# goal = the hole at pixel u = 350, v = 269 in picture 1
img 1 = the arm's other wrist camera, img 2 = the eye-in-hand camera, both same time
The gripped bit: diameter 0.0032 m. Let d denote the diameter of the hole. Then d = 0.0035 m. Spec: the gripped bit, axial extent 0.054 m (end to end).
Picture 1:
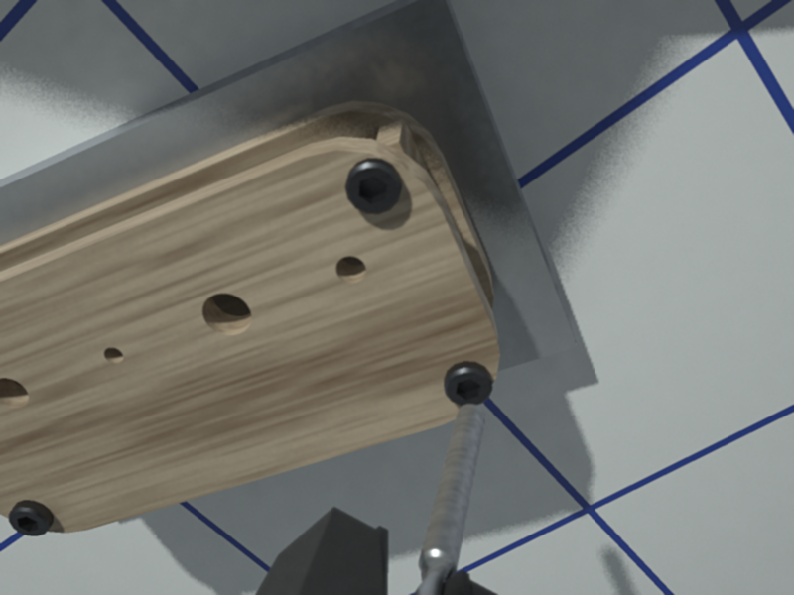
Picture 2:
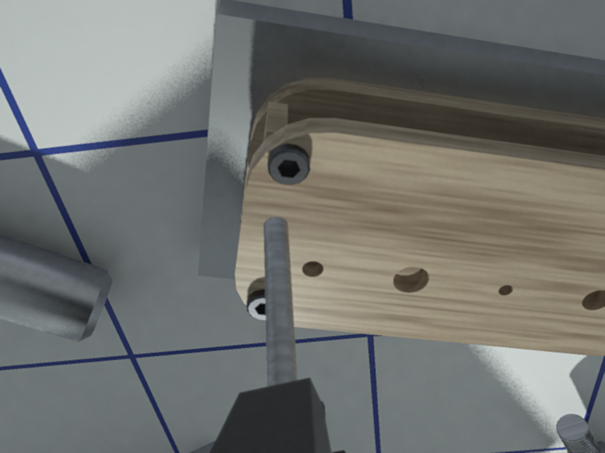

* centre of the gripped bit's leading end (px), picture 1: (471, 415)
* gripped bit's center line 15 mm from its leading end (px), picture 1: (452, 498)
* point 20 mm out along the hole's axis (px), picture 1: (327, 374)
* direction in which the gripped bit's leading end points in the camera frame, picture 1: [0.20, -0.37, 0.91]
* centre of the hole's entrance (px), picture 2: (312, 269)
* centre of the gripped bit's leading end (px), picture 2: (275, 223)
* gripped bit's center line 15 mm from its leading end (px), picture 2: (280, 325)
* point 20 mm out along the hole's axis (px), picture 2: (317, 370)
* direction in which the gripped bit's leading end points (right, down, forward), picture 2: [-0.06, -0.77, 0.64]
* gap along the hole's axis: 10.4 mm
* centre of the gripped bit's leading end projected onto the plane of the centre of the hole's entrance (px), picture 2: (277, 177)
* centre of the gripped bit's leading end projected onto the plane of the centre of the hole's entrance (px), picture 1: (469, 359)
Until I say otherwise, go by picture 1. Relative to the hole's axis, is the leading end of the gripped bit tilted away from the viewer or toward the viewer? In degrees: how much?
8.2° away
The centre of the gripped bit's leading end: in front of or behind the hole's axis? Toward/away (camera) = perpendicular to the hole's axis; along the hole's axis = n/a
behind
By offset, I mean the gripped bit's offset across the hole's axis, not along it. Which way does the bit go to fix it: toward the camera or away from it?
Toward the camera, 11.3 mm.
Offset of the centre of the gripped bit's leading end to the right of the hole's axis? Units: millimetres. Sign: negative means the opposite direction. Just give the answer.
+14.6
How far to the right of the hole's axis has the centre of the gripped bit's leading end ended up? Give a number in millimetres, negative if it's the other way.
+14.6
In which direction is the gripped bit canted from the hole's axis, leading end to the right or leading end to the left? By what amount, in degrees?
9.0° right
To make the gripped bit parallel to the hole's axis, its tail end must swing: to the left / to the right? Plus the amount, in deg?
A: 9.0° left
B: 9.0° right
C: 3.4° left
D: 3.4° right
B
